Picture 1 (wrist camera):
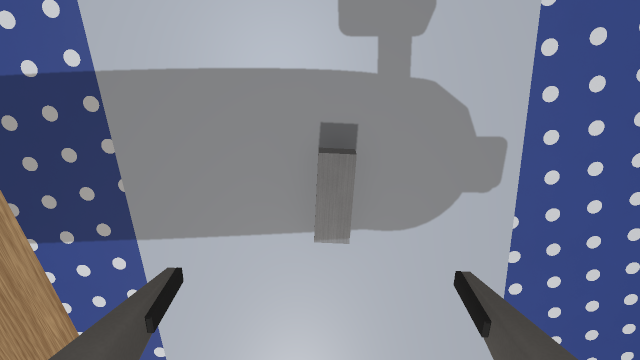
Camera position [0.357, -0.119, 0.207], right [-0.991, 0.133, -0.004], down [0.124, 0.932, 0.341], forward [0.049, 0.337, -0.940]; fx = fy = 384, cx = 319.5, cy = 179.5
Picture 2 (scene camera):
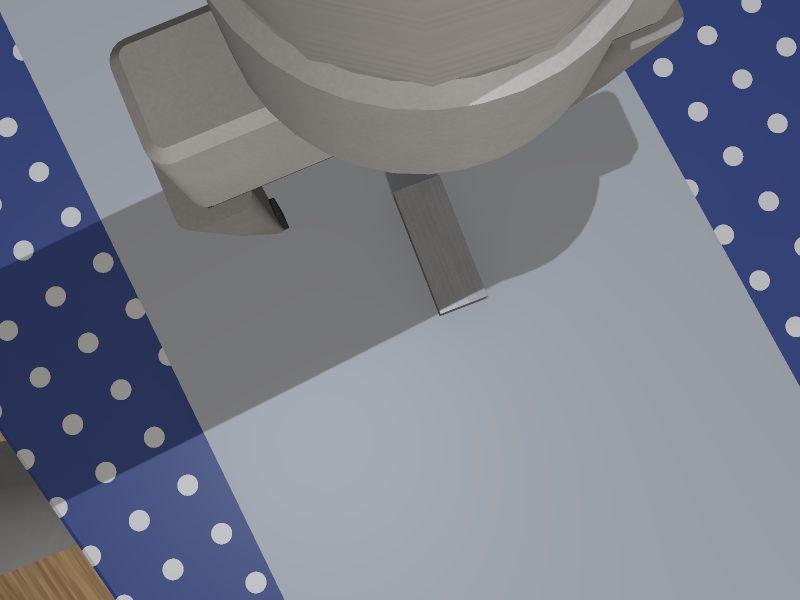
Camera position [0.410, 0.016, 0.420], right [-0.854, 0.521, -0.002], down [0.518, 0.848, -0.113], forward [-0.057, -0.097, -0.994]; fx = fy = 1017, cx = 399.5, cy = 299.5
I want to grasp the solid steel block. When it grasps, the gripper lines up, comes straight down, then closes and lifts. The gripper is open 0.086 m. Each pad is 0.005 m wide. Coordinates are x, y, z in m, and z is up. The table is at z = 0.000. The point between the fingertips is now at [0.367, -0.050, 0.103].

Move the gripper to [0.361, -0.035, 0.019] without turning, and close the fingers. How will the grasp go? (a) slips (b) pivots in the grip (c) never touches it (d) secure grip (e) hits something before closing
c

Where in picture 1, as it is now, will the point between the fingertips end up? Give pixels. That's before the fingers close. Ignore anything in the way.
[334, 207]

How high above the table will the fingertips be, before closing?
0.019 m
